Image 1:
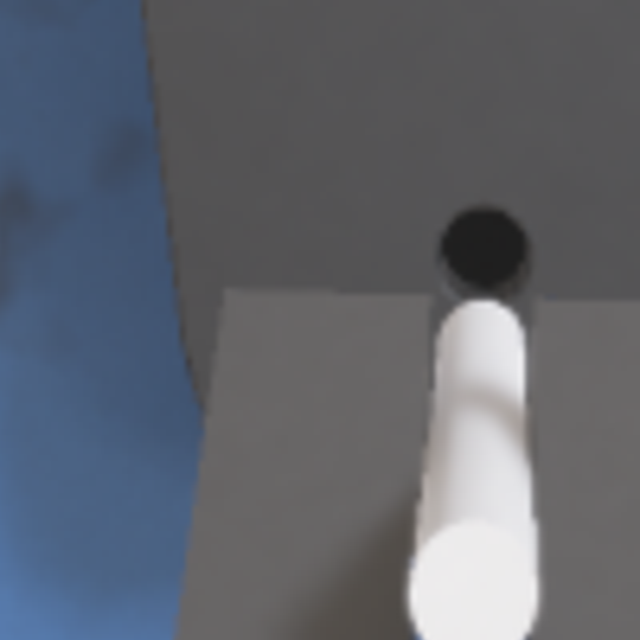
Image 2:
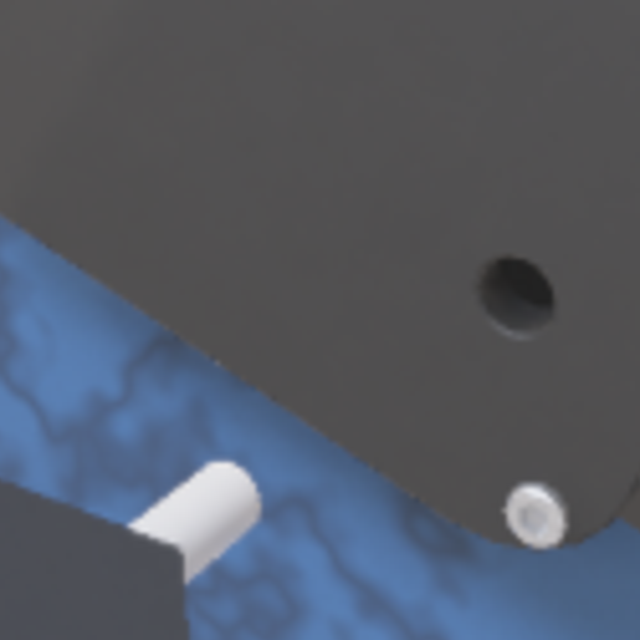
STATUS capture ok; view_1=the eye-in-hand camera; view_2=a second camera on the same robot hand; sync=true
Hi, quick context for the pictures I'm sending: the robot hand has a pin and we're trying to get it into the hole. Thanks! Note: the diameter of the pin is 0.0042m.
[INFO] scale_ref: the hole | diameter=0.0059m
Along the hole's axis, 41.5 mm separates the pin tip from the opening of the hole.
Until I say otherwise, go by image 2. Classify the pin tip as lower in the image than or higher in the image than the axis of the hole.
higher
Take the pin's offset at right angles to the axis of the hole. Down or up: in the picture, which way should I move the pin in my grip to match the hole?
down
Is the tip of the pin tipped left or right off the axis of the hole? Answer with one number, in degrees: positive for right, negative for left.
3
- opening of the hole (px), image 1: [484, 257]
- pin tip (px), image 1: [480, 347]
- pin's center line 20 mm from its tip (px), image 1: [478, 437]
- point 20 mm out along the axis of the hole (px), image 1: [483, 332]
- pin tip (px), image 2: [229, 496]
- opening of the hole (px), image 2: [515, 296]
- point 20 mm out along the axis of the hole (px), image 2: [418, 401]
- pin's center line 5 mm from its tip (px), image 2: [186, 531]
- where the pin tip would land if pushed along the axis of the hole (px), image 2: [470, 261]
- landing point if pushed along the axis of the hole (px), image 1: [482, 188]
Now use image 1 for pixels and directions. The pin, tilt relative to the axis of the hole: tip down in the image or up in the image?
down
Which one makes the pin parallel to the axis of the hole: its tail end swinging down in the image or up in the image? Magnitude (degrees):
3° down
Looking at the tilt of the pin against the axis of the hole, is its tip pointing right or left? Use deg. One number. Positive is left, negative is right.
0
